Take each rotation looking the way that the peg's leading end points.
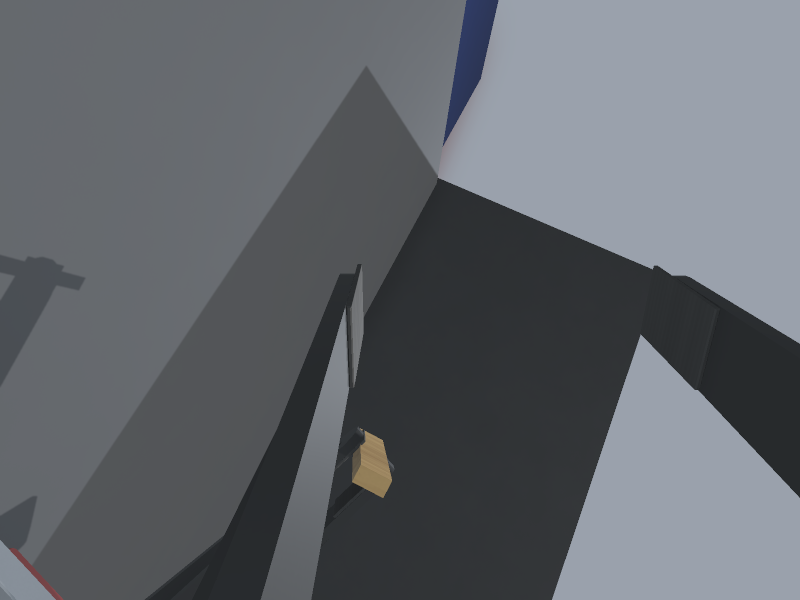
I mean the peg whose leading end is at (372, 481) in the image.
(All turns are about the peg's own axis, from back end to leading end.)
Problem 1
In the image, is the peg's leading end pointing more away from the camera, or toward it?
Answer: toward
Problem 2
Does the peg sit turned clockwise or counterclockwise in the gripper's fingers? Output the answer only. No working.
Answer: clockwise
